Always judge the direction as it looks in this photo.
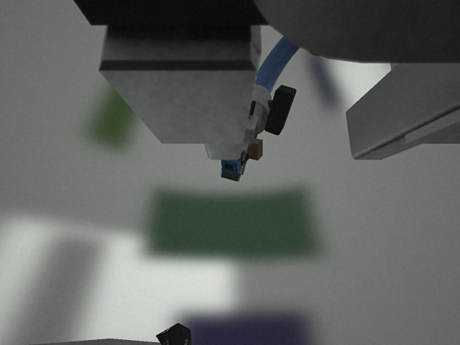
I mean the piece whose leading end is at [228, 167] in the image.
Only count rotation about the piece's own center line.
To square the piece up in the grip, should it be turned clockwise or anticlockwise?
clockwise
